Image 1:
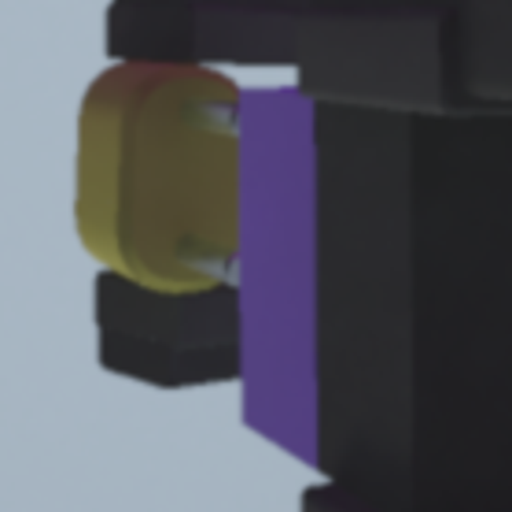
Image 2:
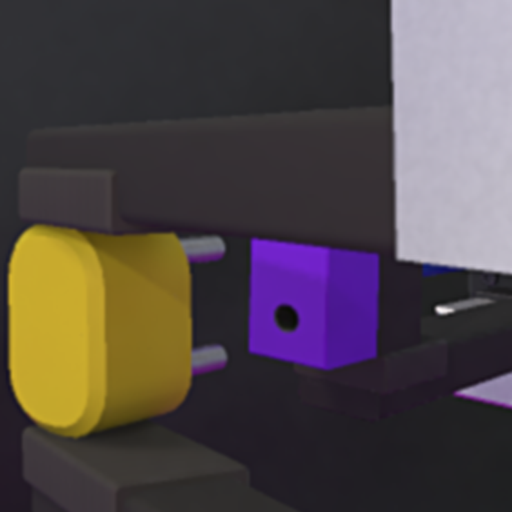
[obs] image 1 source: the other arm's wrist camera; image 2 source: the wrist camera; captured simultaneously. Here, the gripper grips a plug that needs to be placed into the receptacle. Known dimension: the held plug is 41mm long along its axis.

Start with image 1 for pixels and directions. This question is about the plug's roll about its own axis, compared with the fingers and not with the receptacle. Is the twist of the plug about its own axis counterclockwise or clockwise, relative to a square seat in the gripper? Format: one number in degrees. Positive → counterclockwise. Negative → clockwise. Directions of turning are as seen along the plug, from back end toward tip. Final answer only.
0

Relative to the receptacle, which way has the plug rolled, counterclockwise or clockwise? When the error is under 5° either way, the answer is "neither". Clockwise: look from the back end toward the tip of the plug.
neither

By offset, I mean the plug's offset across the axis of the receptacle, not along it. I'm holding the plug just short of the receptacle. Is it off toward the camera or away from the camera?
It's off away from the camera.

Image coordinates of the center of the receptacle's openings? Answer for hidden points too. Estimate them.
(310,250)

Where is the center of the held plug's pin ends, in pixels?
(243,195)

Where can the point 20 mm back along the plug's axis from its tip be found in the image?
(186,178)

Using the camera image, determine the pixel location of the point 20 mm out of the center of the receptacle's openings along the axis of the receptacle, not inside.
(240,226)

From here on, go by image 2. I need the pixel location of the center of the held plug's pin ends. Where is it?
(216,301)

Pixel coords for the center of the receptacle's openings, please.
(287,270)

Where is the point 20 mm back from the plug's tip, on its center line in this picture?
(141,314)

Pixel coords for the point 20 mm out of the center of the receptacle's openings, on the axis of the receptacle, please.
(227,279)

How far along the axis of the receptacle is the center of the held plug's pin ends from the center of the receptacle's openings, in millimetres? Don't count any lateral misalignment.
29 mm

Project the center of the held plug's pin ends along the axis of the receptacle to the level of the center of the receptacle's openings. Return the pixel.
(307,286)

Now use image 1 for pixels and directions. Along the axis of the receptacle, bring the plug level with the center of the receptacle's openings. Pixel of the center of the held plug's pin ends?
(345,224)
